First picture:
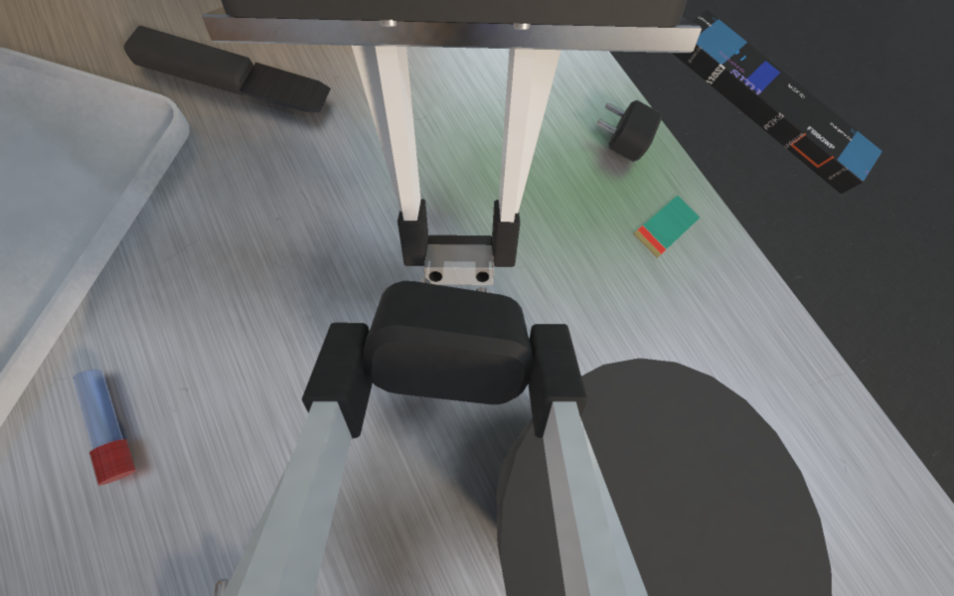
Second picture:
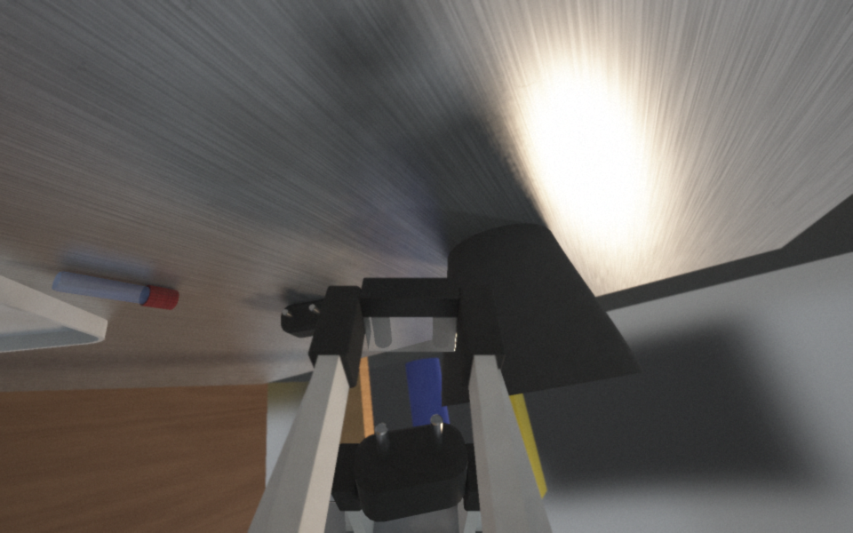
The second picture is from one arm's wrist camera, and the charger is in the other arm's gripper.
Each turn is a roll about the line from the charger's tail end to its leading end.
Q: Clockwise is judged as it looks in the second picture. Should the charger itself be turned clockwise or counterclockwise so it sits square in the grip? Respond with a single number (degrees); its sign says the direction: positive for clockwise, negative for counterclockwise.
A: 10
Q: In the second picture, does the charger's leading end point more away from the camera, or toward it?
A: Toward
